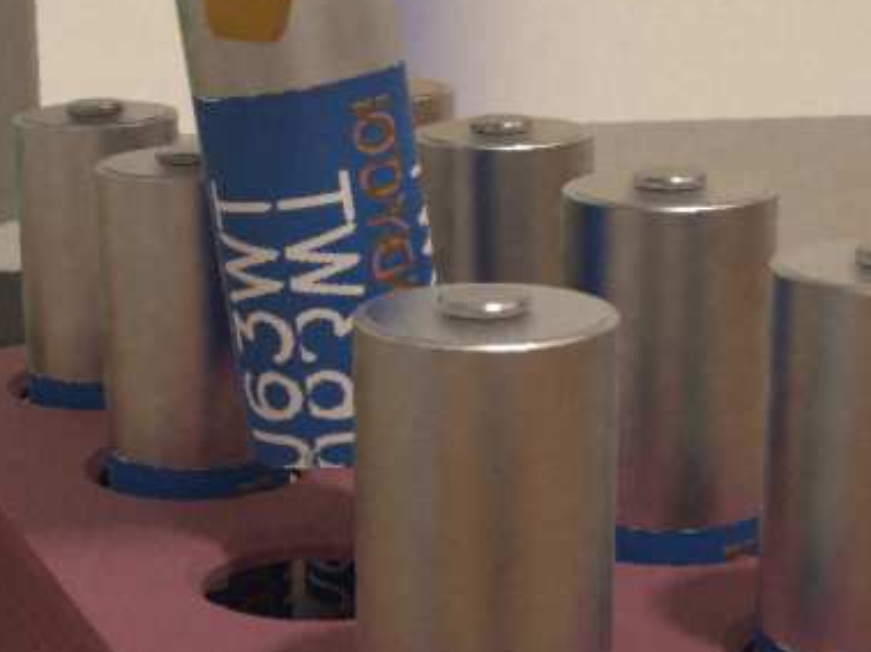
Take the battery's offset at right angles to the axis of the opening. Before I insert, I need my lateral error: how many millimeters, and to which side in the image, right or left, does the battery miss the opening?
3.7 mm, right
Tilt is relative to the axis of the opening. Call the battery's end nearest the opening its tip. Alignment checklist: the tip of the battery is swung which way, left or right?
right
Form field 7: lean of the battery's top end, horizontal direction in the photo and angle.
Left, 8°
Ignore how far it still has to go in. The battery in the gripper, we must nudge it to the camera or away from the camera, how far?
To the camera, 8.4 mm.
